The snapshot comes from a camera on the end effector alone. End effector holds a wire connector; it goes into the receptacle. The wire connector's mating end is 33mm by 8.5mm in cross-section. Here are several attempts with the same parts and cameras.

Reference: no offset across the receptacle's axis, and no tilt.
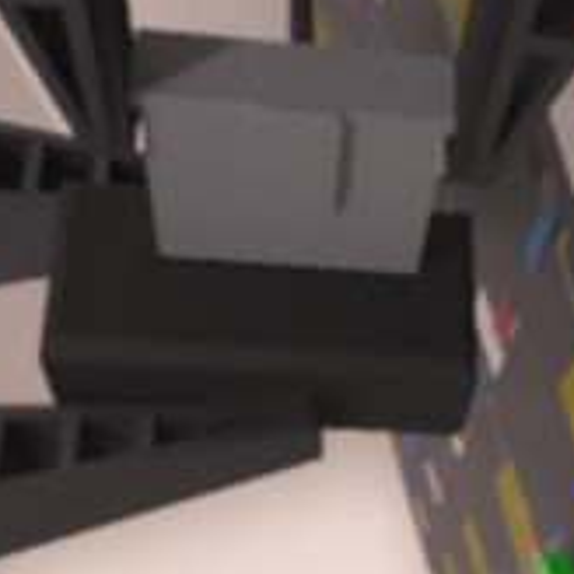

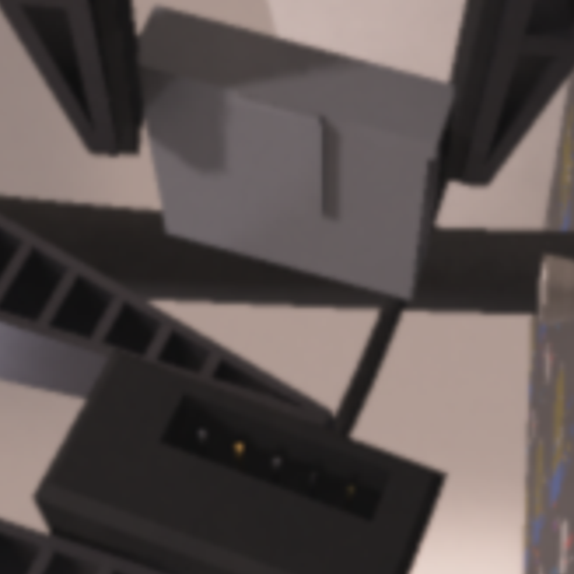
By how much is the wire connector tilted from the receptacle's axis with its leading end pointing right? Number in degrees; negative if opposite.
3

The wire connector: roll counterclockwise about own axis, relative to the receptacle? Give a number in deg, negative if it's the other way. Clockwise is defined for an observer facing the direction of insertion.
4

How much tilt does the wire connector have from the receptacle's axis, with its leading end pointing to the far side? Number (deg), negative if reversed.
-1

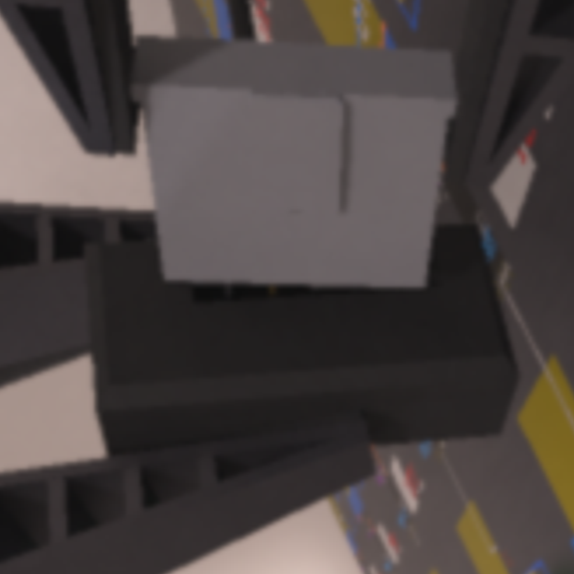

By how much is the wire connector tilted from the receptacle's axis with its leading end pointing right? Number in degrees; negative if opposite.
1

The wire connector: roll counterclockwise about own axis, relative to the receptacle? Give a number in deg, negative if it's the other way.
-8

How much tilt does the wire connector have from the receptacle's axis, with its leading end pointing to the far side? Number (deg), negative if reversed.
-6
